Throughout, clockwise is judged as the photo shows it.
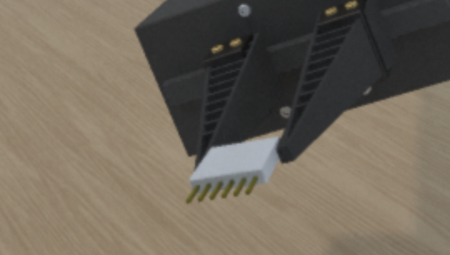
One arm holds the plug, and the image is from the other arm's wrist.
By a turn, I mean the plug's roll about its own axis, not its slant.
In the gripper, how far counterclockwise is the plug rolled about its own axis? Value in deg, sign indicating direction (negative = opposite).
-6

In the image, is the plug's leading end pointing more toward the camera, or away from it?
Toward
